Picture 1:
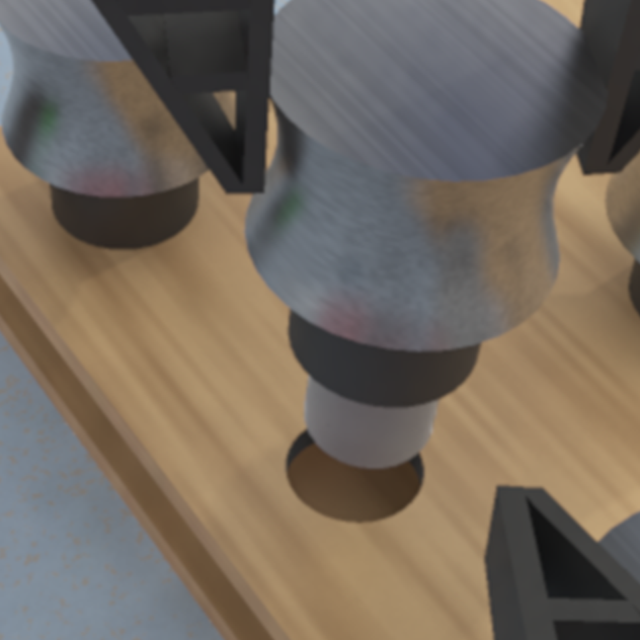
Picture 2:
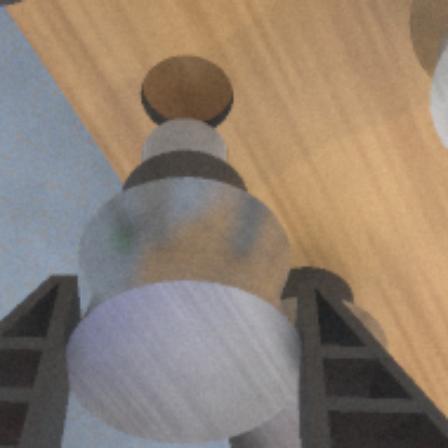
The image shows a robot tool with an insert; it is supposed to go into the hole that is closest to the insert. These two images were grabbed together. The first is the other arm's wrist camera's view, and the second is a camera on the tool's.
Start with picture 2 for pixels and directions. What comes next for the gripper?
Tilt the insert's back end 2.8° to the left, pivoting on its tip. Shift the insert 3 mm nearer to the camera. Then push it straight in.
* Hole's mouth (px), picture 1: (354, 467)
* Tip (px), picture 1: (367, 420)
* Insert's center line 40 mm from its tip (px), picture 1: (423, 120)
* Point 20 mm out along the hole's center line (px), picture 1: (367, 344)
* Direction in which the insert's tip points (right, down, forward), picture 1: [-0.05, 0.66, 0.75]
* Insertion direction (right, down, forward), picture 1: [0.00, 0.66, 0.75]
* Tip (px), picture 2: (184, 152)
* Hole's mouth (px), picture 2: (187, 96)
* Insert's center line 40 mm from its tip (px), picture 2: (185, 334)
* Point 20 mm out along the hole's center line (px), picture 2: (181, 167)
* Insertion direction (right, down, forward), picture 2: [0.03, -0.64, 0.77]
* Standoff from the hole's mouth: 12 mm
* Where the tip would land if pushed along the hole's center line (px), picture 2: (187, 112)
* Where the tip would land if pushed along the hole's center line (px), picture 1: (359, 489)

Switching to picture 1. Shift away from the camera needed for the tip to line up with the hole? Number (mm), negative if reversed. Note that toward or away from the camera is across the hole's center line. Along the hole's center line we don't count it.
3

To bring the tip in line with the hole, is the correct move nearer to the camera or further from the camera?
Further
